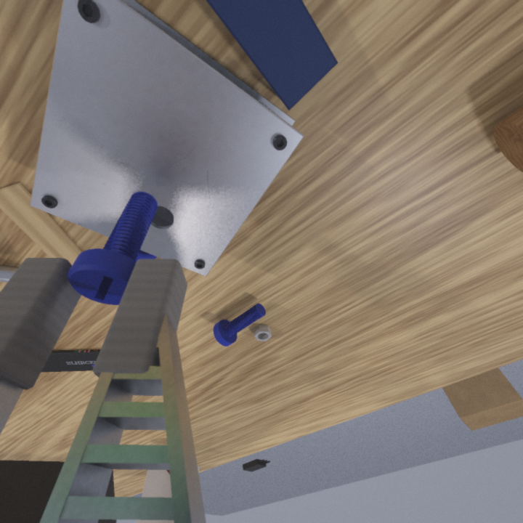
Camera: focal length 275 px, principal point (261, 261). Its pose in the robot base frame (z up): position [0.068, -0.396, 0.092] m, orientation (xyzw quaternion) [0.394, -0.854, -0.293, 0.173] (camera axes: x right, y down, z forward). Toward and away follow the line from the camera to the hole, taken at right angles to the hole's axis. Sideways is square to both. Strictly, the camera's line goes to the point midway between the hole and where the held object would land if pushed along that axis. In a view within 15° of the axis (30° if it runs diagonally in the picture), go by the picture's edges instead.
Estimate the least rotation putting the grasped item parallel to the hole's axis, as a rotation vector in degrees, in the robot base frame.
[9, 4, 0]

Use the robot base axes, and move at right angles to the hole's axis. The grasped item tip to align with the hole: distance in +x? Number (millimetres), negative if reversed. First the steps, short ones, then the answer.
Move right ≈ 6.3 mm, along [-0.96, -0.29, 0.00]
Move away from the camera ≈ 9.4 mm, along [-0.29, 0.96, 0.00]
x: 6.3 × -0.96 + 9.4 × -0.29 = -8.8 mm
Answer: -8.8

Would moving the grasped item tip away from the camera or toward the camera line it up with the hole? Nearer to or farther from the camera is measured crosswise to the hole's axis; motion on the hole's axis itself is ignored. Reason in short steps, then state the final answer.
Tip at (144, 201), hole at (160, 217)
Gap along the axis ≈ 9.8 mm
Pushed straight in, it lands at (152, 187)
Its miss has a component of 23.4 px toward the camera
Scale that way ≈ 2.48 px/mm
Offset = 23.4 / 2.48 = 9.4 mm
Answer: away

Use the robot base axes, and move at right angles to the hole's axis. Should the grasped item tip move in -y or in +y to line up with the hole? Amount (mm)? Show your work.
Move right ≈ 6.3 mm, along [-0.96, -0.29, 0.00]
Move away from the camera ≈ 9.4 mm, along [-0.29, 0.96, 0.00]
y: 6.3 × -0.29 + 9.4 × 0.96 = 7.2 mm
Answer: 7.2 mm +y

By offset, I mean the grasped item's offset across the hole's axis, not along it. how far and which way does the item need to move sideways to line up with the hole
6.3 mm right

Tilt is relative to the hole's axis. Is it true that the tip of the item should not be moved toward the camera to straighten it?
Yes

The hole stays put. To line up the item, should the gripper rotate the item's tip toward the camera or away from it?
Rotate the tip 10° away from the camera.
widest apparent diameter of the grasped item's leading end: 28 px
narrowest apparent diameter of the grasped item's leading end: 19 px
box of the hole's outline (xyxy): [146, 205, 174, 228]
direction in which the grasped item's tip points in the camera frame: [0.01, -0.75, 0.66]
